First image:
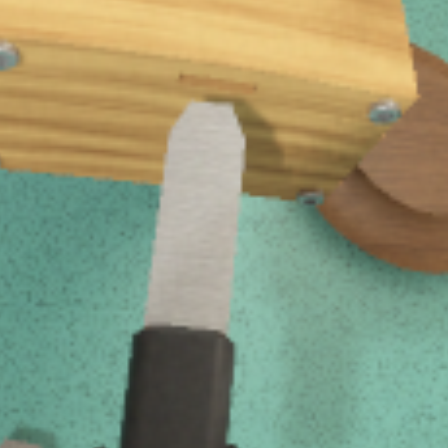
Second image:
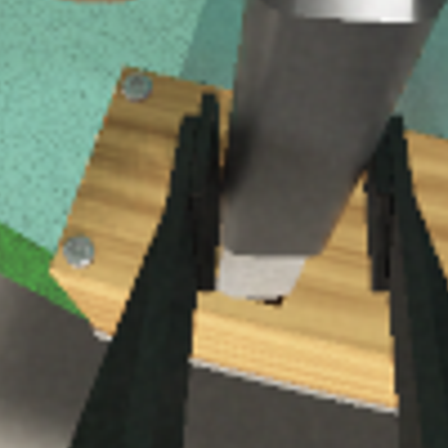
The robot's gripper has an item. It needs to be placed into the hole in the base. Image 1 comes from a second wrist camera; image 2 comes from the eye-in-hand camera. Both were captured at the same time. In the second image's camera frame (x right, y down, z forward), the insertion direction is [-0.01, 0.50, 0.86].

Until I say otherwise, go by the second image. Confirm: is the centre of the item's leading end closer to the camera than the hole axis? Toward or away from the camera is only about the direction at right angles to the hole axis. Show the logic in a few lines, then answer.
The second image: tip at (251, 296), hole at (245, 290)
The first image: tip at (211, 104), hole at (217, 84)
Let g be the gap along the axis, d the offset away from the second image's camera, and s the offset to the right in the second image
s ≈ 0.9 mm
In the second image it looks -1.5 mm out along the axis: 0.27 g + 0.96 d - 0.01 s = -1.5
In the first image it looks 3.8 mm out along the axis: 0.82 g + 0.57 d + 0.08 s = 3.8
Solving: g = 7.0 mm, d = -3.5 mm
Answer: Yes

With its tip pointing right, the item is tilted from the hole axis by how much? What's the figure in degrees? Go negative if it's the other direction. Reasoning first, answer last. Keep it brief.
Tip at (251, 296)
50 mm back along its center line: (274, 221)
If it were straight, that would be at (234, 211)
The difference has a component of 36.9 px right
At about 6.55 px/mm, that's 36.9 / 6.55 = 5.6 mm
Its tail end leans asin(5.6 / 50) = 6° that way, so its tip points left
Answer: -6

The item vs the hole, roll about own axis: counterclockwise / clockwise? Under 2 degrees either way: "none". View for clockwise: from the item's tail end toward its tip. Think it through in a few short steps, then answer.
Across its tip, its midline runs from (232, 295) to (270, 297)
Matched to the hole, that would run from (232, 290) to (270, 301)
So it's rolled about 14° counterclockwise
Answer: Counterclockwise

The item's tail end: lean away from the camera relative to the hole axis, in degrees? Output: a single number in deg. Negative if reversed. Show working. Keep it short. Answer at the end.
Tip at (251, 296)
50 mm back along its center line: (274, 221)
If it were straight, that would be at (234, 211)
The difference has a component of 16.3 px closer to the camera
At about 6.15 px/mm, that's 16.3 / 6.15 = 2.7 mm
Its tail end leans asin(2.7 / 50) = 3° that way, so its tip points farther from the camera
Answer: -3

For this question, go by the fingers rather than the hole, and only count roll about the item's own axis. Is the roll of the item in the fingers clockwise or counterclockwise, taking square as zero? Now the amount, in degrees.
0 degrees
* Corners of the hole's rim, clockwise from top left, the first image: (180, 73), (258, 85), (252, 94), (176, 83)
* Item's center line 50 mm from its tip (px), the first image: (183, 350)
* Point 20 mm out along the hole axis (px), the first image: (220, 171)
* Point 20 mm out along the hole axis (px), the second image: (239, 261)
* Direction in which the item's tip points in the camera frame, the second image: [-0.13, 0.48, 0.87]
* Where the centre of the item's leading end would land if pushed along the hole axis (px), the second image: (253, 305)
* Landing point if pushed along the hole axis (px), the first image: (210, 74)

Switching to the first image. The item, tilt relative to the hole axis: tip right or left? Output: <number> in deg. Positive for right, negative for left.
7
